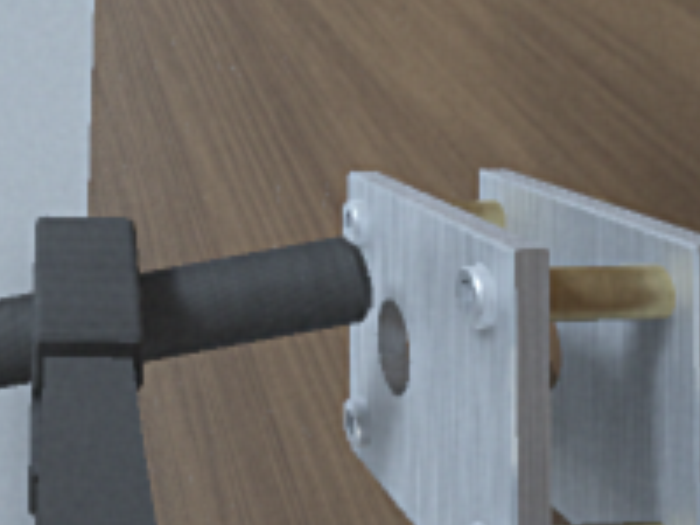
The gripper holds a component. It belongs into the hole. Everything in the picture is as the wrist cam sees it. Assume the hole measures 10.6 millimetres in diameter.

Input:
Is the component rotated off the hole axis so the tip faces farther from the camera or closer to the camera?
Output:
closer
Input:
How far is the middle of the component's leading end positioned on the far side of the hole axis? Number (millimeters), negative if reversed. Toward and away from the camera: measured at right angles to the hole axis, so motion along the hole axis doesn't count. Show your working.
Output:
Tip at (363,276), hole at (393,346)
Gap along the axis ≈ 4.6 mm
Pushed straight in, it lands at (404,275)
Its miss has a component of 18.5 px closer to the camera
Scale that way ≈ 3.08 px/mm
Offset = 18.5 / 3.08 = 6.0 mm
So: -6.0
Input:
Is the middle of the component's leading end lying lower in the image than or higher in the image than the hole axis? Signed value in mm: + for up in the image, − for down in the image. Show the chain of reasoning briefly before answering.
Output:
Tip at (363,276), hole at (393,346)
Gap along the axis ≈ 4.6 mm
Pushed straight in, it lands at (404,275)
Its miss has a component of 71.1 px up in the image
Scale that way ≈ 9.37 px/mm
Offset = 71.1 / 9.37 = 7.6 mm
So: +7.6
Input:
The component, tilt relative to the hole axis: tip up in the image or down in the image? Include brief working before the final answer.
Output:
Tip at (363,276)
30 mm back along its center line: (95,325)
If it were straight, that would be at (92,283)
The difference has a component of 42.4 px down in the image
At about 9.57 px/mm, that's 42.4 / 9.57 = 4.4 mm
Its rear end leans asin(4.4 / 30) = 8° that way, so its tip points up in the image
So: up
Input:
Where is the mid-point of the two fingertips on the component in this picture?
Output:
(81,303)
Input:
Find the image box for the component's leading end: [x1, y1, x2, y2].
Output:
[354, 246, 373, 307]
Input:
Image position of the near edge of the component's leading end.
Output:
(370,276)
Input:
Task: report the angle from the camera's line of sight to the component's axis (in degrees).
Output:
78°
